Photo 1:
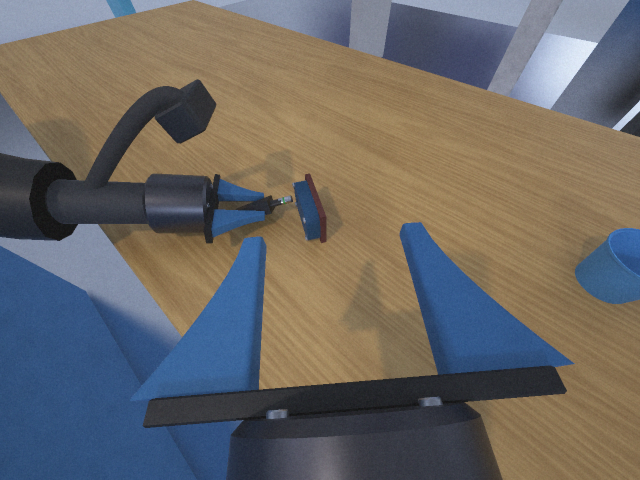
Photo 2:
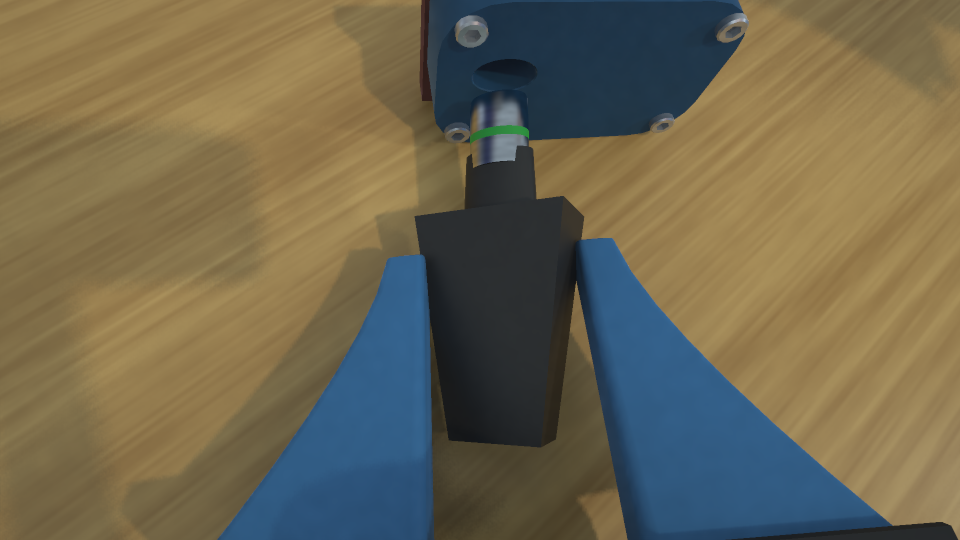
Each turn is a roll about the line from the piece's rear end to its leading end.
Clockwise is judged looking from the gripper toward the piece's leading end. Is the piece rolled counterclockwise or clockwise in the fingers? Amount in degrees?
counterclockwise, 23 degrees
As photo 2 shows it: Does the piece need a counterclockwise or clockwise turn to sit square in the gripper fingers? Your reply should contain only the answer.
clockwise
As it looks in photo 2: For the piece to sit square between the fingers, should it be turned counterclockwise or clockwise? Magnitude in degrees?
clockwise, 23 degrees
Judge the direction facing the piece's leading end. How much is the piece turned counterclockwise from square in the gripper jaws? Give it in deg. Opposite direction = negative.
-23
